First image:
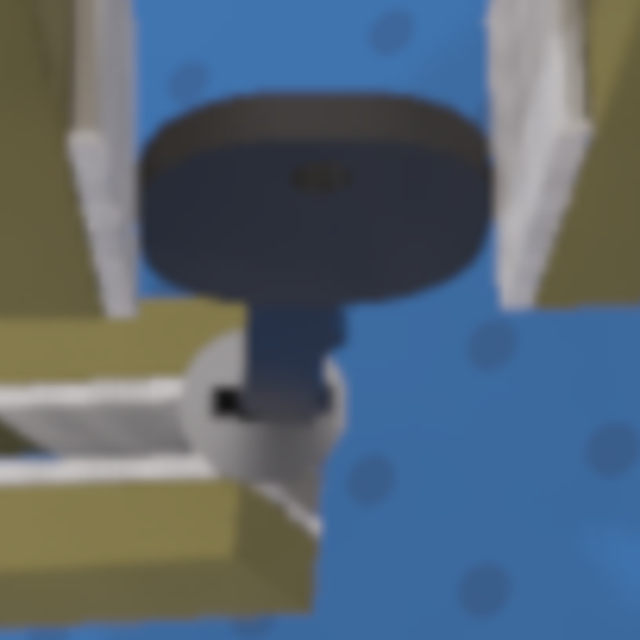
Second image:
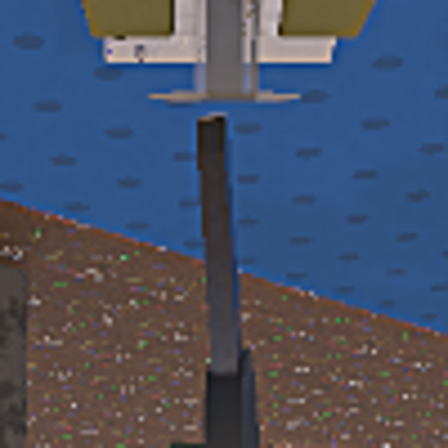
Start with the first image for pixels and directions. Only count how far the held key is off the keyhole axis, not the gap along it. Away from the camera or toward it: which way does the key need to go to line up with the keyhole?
away
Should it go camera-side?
No.
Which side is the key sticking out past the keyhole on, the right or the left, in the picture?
right
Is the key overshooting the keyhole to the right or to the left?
right
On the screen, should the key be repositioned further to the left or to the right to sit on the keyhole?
It should be repositioned further to the left.
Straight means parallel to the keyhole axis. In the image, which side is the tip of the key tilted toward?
Left
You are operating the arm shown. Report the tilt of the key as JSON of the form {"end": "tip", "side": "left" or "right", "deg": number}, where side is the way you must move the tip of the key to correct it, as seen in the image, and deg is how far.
{"end": "tip", "side": "right", "deg": 2}
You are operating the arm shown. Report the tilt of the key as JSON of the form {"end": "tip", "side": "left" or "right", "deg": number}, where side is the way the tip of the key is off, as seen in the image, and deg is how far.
{"end": "tip", "side": "left", "deg": 2}
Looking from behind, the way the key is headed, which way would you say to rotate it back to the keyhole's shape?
Clockwise.
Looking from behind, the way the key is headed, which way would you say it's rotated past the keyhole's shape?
Counterclockwise.
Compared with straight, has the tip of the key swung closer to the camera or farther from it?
closer
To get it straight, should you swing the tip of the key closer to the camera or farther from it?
farther
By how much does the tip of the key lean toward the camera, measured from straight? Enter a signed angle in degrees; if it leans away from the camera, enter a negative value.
4°
